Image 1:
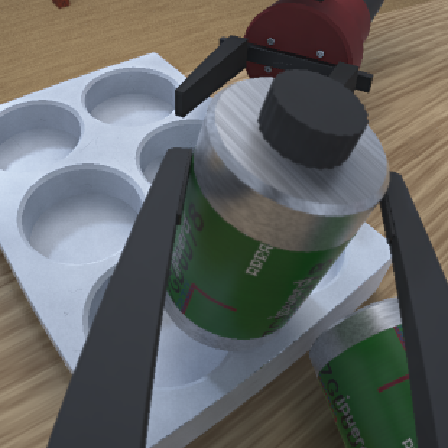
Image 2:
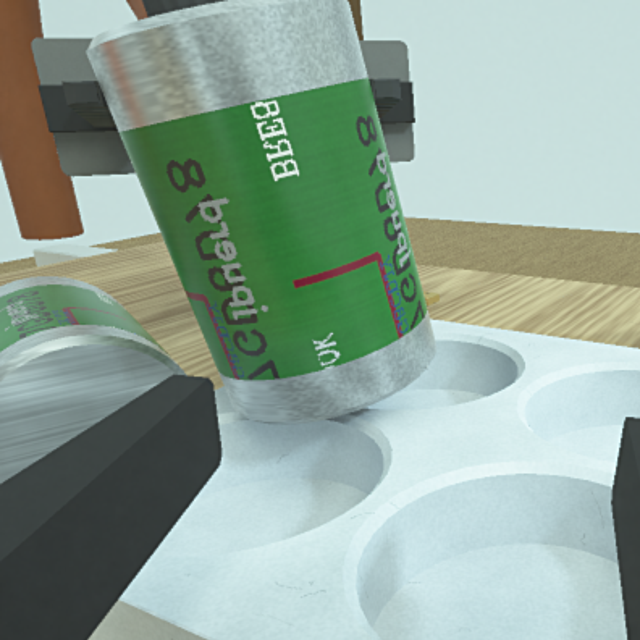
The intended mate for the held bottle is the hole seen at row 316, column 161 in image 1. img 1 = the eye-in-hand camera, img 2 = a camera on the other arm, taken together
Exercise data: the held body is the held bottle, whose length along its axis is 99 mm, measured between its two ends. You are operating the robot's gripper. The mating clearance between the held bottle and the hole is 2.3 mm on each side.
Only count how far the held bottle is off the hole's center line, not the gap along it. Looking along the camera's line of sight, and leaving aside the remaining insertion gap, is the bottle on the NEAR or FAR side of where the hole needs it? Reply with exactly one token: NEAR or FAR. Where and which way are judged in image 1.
FAR
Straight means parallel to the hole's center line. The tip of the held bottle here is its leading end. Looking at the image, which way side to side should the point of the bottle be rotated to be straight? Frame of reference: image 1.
Right
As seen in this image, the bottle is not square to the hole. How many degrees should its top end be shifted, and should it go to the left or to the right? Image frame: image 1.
11 degrees, to the left
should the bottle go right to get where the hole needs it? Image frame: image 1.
no
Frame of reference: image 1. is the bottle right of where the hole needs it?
yes
